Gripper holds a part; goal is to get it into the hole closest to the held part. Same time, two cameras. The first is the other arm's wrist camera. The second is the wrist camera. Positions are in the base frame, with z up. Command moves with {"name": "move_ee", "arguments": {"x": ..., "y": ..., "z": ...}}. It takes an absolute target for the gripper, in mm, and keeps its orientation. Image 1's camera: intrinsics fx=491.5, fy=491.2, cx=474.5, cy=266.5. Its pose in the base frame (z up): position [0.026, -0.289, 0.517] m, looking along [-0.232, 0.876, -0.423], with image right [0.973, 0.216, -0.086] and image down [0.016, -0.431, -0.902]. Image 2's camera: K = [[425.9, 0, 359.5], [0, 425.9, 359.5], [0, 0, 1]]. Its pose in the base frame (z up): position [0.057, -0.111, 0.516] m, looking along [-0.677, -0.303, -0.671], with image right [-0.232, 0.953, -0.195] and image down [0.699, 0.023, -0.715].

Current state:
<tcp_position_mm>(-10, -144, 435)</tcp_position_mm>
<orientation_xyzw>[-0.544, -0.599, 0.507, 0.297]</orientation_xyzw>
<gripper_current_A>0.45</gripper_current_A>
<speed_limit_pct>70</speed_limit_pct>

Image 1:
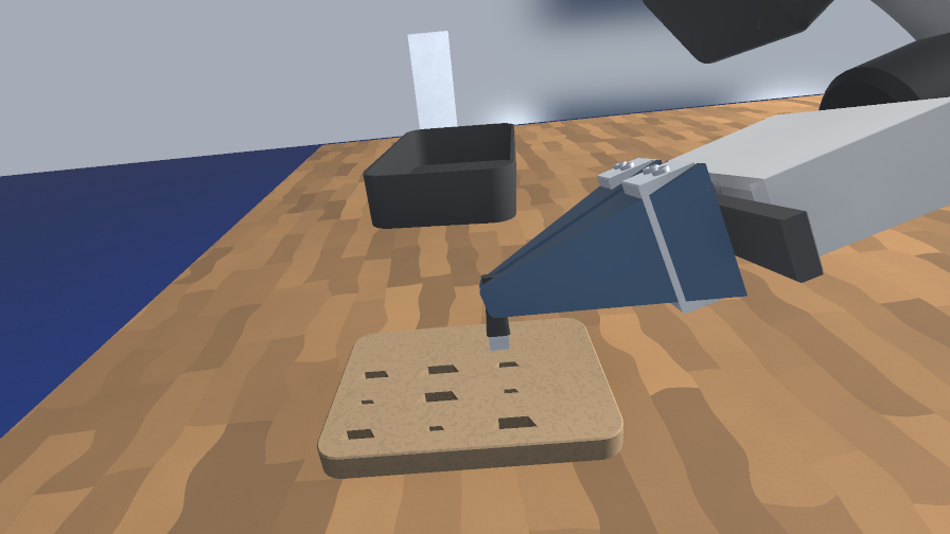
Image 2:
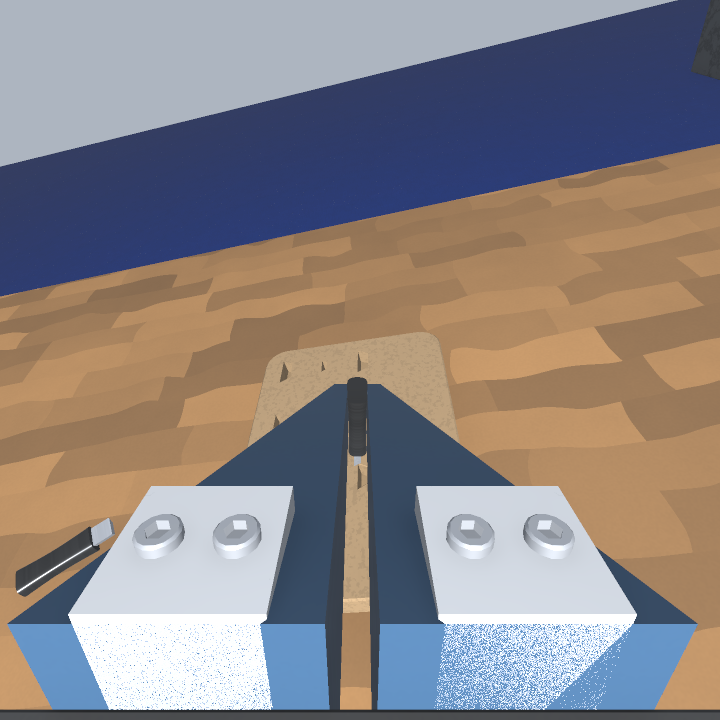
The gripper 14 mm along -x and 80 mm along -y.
{"name": "move_ee", "arguments": {"x": -24, "y": -224, "z": 435}}

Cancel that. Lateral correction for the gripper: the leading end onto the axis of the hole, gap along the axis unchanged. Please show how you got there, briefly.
Now at (-10, -144, 435)
Move by (2, 0, 0)
x: -10 + 2 = -8
y: -144 + 0 = -144
z: 435 + 0 = 435
=> {"name": "move_ee", "arguments": {"x": -8, "y": -144, "z": 435}}
